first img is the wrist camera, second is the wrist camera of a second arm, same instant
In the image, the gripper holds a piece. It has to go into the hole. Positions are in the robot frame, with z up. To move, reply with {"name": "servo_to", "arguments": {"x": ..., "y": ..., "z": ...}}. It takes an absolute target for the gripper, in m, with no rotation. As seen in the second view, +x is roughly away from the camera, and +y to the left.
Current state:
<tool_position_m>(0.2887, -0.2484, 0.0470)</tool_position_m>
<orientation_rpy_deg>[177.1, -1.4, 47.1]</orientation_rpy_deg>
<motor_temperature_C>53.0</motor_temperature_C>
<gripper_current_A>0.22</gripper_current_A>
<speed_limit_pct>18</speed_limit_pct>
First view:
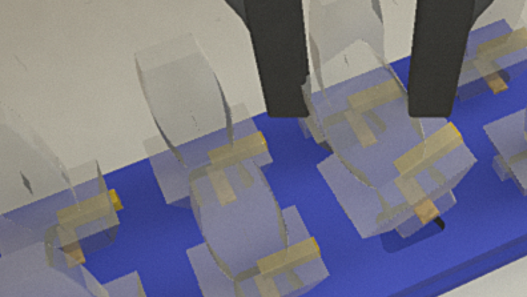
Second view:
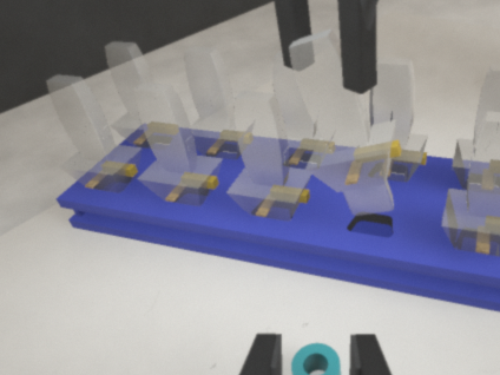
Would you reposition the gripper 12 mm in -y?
{"name": "servo_to", "arguments": {"x": 0.2887, "y": -0.2604, "z": 0.0470}}
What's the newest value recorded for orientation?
[177.1, -1.4, 47.1]
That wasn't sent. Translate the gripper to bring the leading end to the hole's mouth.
{"name": "servo_to", "arguments": {"x": 0.2918, "y": -0.2475, "z": 0.0342}}
